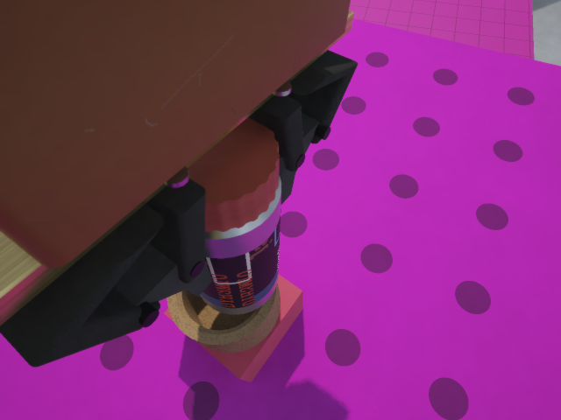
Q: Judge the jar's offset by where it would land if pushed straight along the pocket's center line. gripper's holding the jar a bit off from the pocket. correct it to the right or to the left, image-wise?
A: to the left
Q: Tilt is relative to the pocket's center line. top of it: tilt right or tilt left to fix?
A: left
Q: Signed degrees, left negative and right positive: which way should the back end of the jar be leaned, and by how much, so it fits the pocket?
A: -5°
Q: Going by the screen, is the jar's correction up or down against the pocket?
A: The correction is down on the screen.
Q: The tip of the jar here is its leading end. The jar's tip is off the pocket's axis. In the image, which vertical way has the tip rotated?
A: Down
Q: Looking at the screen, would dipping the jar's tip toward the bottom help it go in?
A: No
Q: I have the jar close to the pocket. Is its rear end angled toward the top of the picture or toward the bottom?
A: Top
